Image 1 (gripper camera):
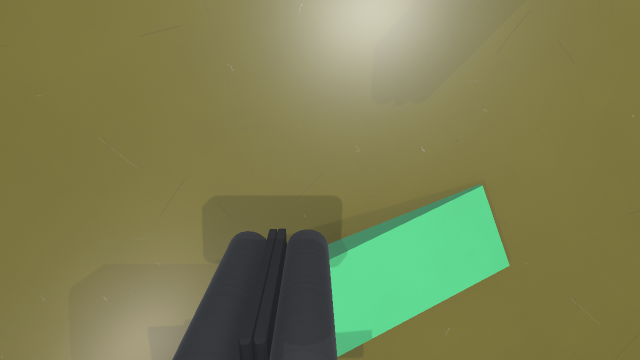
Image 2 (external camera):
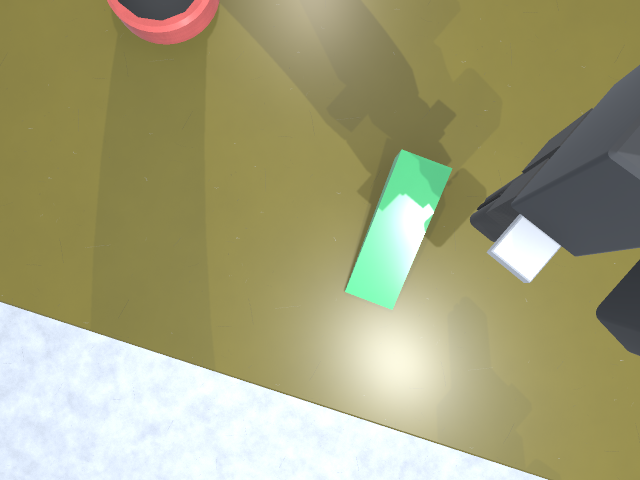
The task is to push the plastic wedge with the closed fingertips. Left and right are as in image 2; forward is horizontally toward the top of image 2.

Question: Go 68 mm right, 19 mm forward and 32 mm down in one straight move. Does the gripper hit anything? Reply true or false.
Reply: false
